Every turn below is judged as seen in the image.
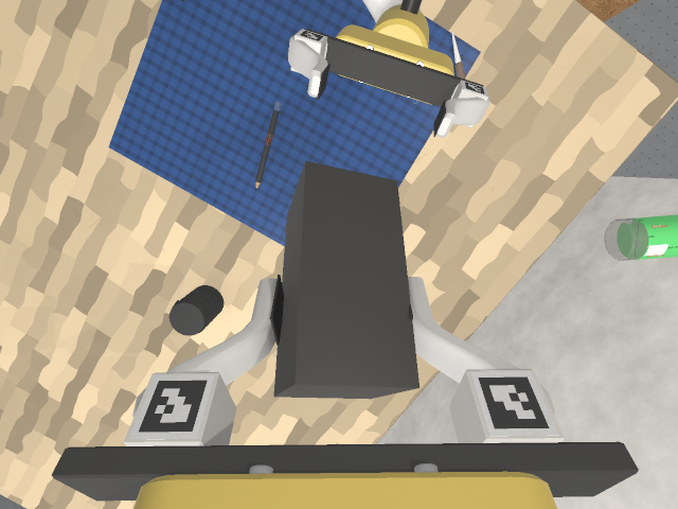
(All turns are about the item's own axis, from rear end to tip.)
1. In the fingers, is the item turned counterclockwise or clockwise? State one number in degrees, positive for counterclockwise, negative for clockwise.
-19
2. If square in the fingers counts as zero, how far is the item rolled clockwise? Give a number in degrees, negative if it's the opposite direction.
+19
